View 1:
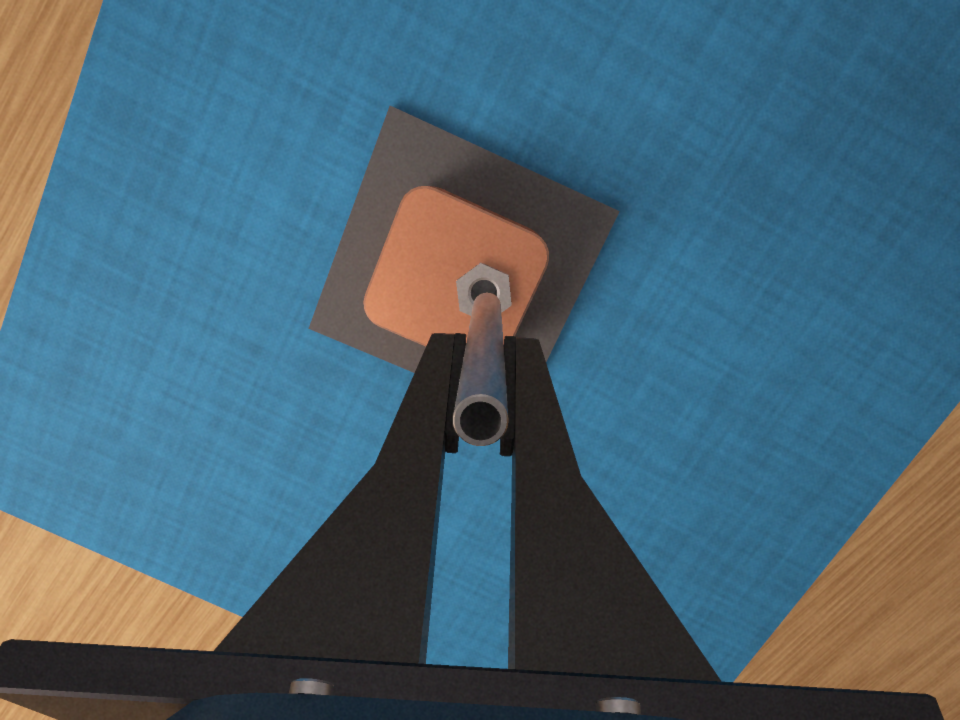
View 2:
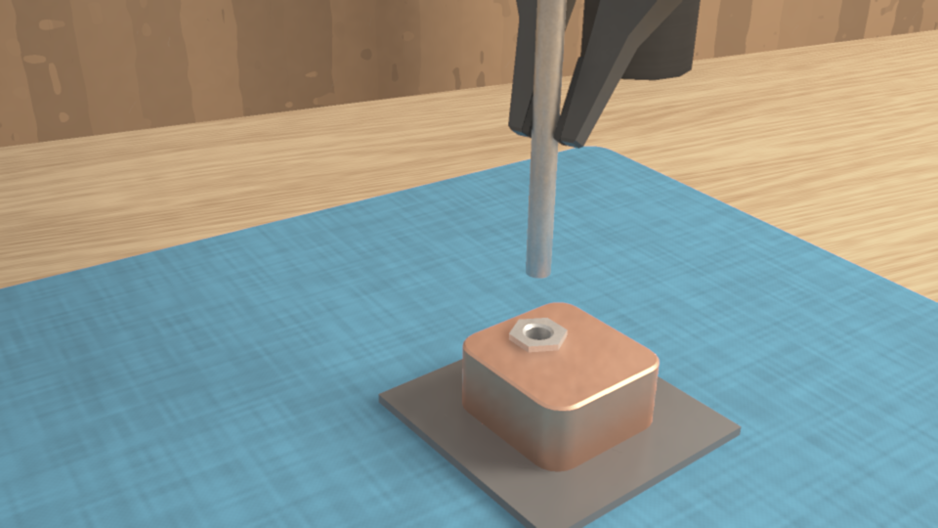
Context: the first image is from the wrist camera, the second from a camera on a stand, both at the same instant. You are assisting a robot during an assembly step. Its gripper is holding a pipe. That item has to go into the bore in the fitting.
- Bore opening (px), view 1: [483, 293]
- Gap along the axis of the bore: 21 mm
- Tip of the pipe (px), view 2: [538, 272]
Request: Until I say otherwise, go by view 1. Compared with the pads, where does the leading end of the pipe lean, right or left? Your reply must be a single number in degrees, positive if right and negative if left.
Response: 0.0
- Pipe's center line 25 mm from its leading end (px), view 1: [485, 326]
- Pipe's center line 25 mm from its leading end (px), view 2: [541, 198]
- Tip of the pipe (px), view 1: [487, 306]
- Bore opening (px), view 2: [538, 331]
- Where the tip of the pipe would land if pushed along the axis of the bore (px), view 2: [535, 330]
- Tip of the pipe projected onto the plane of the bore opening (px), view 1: [487, 294]
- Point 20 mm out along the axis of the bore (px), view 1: [482, 305]
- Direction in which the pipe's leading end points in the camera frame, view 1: [0.02, -0.27, 0.96]
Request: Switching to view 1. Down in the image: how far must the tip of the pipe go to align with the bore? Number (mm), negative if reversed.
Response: 0
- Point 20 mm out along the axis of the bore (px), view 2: [541, 276]
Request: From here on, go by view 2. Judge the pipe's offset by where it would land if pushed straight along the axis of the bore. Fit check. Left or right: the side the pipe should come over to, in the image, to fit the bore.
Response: Right
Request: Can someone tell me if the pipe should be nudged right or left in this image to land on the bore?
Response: It should be nudged right.
